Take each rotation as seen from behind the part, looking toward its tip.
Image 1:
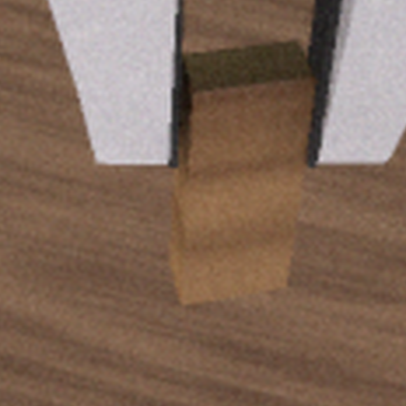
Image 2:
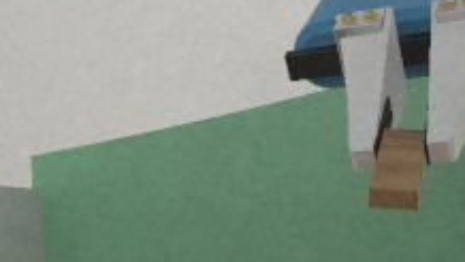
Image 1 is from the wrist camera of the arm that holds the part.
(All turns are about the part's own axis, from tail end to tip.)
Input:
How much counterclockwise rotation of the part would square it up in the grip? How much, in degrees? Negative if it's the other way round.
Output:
-11
